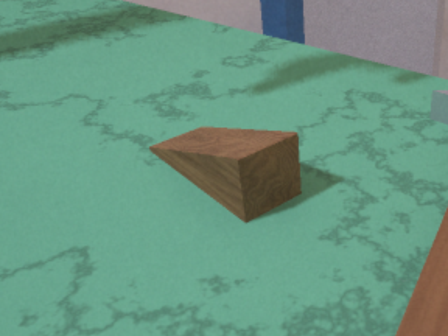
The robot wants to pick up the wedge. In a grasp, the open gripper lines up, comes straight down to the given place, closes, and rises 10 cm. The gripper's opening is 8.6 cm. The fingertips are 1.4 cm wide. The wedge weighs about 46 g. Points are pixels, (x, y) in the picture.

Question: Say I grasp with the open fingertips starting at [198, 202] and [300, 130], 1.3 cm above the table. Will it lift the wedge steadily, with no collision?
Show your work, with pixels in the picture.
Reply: Way in: clear.
The fingers overlap it by 2.1 cm from their tips.
Width at the pads: 3.9 cm
Once gripped, the pads press on it about 10° from head-on.
Weight: about 46 g
Center of mass: [233, 161], 1.2 cm horizontally from the middle of where it's gripped
The pads can hold that.
Answer: Yes
